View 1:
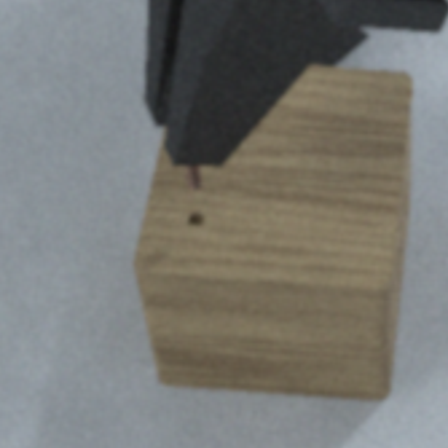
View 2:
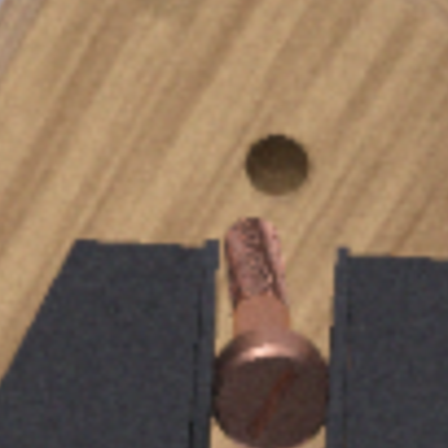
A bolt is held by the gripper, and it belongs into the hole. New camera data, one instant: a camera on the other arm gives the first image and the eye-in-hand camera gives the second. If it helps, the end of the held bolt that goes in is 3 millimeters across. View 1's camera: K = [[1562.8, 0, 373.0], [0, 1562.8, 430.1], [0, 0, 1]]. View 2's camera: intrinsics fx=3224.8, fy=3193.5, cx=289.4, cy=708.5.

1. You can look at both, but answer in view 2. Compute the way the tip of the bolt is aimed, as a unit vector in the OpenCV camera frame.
[-0.06, -0.52, 0.85]
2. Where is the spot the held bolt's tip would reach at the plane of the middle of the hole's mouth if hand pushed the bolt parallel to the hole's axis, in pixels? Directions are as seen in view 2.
[256, 176]
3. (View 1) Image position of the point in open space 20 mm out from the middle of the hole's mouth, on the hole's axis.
[186, 152]
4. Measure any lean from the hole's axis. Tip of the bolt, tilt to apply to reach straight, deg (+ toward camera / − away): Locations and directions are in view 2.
-3°
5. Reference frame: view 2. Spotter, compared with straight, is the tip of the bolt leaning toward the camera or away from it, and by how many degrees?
Toward the camera, 3°
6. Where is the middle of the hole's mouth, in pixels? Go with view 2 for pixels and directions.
[276, 167]
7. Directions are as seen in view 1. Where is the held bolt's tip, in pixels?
[195, 186]
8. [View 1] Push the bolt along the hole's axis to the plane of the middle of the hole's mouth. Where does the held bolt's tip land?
[200, 221]
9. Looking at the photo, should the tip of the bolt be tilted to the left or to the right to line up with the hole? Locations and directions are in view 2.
To the right.
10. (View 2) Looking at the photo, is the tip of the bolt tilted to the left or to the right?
To the left.
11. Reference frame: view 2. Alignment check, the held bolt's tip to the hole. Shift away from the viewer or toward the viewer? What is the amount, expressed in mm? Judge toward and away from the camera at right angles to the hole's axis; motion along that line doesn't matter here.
1 mm toward
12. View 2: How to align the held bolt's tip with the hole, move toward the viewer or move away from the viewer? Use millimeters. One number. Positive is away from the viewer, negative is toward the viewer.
-1
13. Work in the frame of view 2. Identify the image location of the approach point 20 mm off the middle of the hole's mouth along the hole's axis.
[269, 293]
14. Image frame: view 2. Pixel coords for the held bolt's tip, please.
[251, 241]
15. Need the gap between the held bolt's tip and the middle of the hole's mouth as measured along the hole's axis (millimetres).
11
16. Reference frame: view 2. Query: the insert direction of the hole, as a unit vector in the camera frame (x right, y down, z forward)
[0.01, -0.46, 0.89]
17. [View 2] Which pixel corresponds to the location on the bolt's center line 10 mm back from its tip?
[261, 320]
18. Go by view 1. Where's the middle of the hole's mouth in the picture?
[196, 218]
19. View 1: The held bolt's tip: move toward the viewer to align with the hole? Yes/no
No
